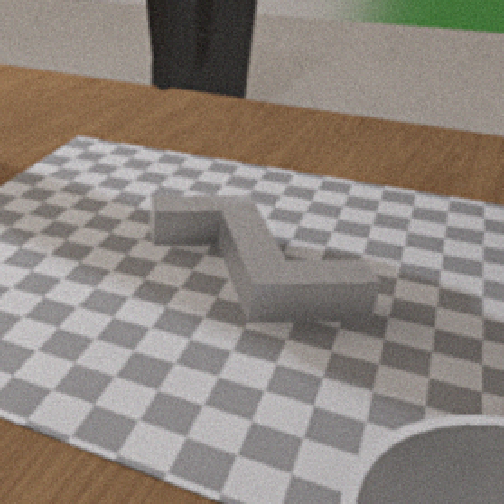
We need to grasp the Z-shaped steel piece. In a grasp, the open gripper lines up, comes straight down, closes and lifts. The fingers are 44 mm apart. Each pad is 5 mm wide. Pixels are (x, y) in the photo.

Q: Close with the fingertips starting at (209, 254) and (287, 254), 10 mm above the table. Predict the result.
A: It's held firmly, and lifts cleanly.
